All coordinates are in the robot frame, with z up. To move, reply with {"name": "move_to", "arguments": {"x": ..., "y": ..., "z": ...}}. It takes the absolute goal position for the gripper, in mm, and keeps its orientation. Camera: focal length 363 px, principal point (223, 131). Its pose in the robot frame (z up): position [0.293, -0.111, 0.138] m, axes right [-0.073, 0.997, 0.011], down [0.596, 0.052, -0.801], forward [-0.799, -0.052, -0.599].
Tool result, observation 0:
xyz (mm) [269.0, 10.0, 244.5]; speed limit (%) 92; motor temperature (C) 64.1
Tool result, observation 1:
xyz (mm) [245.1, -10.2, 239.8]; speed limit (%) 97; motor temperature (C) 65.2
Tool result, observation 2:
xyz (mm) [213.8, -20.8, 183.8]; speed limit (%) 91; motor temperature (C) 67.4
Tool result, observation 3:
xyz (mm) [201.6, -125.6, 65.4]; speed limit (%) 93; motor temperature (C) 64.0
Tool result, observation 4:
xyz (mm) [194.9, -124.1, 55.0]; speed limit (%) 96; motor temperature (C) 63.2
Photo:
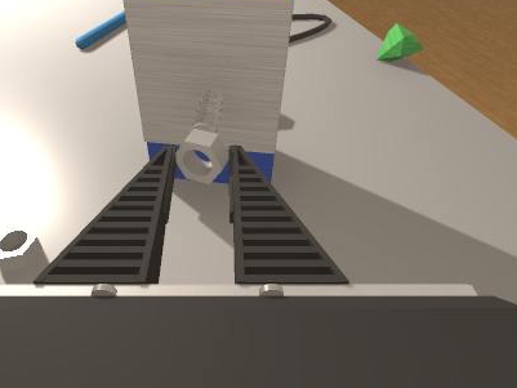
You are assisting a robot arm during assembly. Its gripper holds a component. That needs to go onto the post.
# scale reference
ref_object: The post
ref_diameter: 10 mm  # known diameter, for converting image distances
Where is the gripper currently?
[194.9, -124.1, 55.0]

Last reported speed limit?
96%

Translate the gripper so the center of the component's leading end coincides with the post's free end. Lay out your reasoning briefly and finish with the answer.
Now at [194.9, -124.1, 55.0]
Move by [-8.2, -2.5, 0.4]
x: 194.9 - 8.2 = 186.7
y: -124.1 - 2.5 = -126.6
z: 55.0 + 0.4 = 55.4
Answer: {"name": "move_to", "arguments": {"x": 186.7, "y": -126.6, "z": 55.4}}
